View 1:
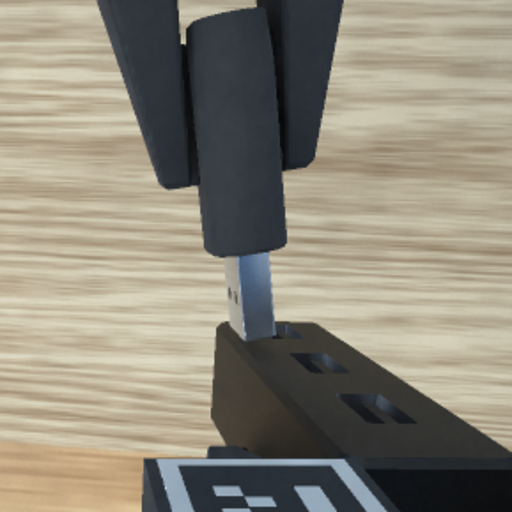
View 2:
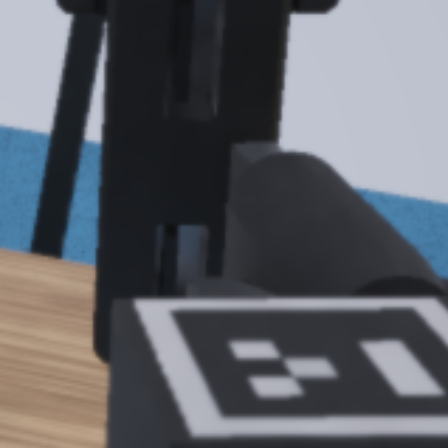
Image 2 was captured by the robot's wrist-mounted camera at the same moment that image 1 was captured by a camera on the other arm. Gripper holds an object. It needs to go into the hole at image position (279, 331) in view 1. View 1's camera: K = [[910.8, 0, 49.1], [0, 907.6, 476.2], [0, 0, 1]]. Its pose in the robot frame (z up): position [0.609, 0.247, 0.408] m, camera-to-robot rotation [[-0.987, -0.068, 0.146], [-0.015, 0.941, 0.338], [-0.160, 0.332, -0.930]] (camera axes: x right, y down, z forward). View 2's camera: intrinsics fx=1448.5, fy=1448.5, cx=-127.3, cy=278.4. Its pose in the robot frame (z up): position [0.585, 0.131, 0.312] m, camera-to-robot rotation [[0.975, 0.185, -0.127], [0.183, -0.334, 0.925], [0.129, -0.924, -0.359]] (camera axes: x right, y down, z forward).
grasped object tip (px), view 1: [252, 332]
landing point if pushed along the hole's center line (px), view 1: [251, 342]
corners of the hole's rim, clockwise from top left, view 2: [157, 223], [208, 225], [200, 342], [150, 339]
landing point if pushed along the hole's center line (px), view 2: [248, 197]

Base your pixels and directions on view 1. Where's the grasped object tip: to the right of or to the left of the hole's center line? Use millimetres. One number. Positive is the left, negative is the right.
4.0
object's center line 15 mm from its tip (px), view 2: [290, 252]

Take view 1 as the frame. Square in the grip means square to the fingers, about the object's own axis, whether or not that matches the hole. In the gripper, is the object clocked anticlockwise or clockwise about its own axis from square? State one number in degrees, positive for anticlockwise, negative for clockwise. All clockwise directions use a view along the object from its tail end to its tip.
0
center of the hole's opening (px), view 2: [178, 283]
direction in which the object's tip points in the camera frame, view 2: [0.01, -0.35, 0.94]
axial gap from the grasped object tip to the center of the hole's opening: 1.6 mm

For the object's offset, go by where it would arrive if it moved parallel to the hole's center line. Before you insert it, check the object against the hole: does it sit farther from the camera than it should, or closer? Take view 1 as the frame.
Closer

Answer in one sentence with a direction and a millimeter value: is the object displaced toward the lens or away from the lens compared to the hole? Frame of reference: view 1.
It is displaced 10.5 mm toward the lens.
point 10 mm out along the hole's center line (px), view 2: [181, 320]

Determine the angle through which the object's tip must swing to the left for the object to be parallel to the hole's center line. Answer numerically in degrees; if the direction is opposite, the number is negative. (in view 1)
9

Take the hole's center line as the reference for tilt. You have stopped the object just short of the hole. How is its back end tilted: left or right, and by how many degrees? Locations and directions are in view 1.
Left, 9°
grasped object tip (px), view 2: [250, 201]

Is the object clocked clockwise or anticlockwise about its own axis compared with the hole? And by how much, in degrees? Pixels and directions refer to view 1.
0 deg

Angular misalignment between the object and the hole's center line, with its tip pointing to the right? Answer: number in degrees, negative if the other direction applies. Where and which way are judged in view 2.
-9

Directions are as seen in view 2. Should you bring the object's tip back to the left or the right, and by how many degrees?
The right, 9°
